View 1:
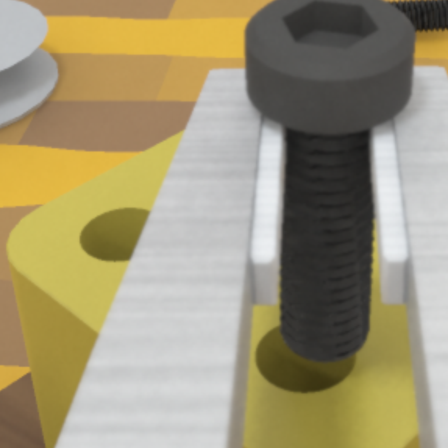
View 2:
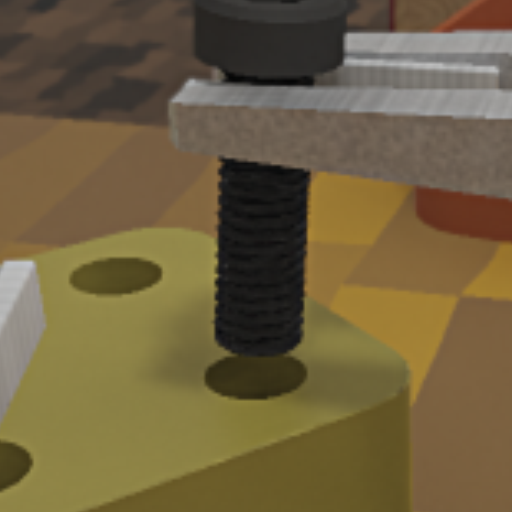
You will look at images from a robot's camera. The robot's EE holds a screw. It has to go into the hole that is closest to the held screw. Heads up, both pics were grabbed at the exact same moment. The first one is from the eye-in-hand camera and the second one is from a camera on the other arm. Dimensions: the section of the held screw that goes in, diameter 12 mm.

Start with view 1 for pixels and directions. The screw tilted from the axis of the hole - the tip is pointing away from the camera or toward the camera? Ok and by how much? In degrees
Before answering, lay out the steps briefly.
Tip at (324, 330)
30 mm back along its center line: (327, 148)
If it were straight, that would be at (321, 138)
The difference has a component of 9.8 px toward the camera
At about 4.67 px/mm, that's 9.8 / 4.67 = 2.1 mm
Its top leans asin(2.1 / 30) = 4° that way, so its tip points away from the camera
=> away, 4°
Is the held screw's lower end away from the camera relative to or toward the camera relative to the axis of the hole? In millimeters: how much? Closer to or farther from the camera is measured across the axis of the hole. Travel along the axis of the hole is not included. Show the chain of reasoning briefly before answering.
View 1: tip at (324, 330), hole at (305, 354)
View 2: tip at (258, 338), hole at (255, 374)
Let g be the gap along the axis, d the offset away from view 1's camera, and s the offset to the right in view 1
s ≈ 2.6 mm
In view 1 it looks 3.0 mm out along the axis: 0.72 g + 0.7 d - 0.01 s = 3.0
In view 2 it looks 0.5 mm across the axis (right is positive): -0.96 d + 0.28 s = 0.5
Solving: g = 4.0 mm, d = 0.2 mm
=> away, 0.2 mm
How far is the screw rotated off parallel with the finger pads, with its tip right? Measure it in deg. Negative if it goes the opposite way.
-1
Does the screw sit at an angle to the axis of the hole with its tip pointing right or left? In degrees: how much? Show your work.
Tip at (324, 330)
30 mm back along its center line: (327, 148)
If it were straight, that would be at (321, 138)
The difference has a component of 5.7 px right
At about 8.53 px/mm, that's 5.7 / 8.53 = 0.7 mm
Its top leans asin(0.7 / 30) = 1° that way, so its tip points left
=> left, 1°
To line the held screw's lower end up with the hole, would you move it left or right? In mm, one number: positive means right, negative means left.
-2.6
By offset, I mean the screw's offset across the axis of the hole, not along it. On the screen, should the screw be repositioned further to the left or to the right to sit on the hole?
It should be repositioned further to the left.
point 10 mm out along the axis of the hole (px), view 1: (304, 296)
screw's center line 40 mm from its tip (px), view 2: (269, 46)
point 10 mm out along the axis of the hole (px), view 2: (252, 306)
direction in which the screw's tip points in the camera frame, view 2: [-0.09, 0.92, 0.39]
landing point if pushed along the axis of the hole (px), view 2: (259, 365)
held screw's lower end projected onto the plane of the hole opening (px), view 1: (325, 353)
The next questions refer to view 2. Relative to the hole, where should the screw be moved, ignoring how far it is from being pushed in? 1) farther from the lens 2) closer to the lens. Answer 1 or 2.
2
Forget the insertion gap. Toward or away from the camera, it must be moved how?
Toward the camera
